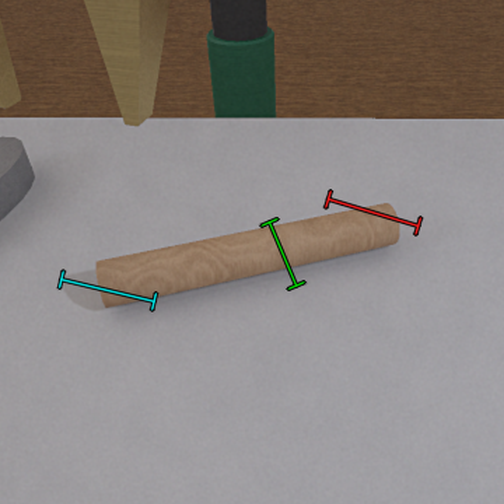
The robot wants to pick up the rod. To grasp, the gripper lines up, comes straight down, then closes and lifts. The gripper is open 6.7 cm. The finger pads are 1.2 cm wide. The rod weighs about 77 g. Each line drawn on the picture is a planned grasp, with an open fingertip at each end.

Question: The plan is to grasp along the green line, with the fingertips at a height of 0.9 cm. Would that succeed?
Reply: Yes
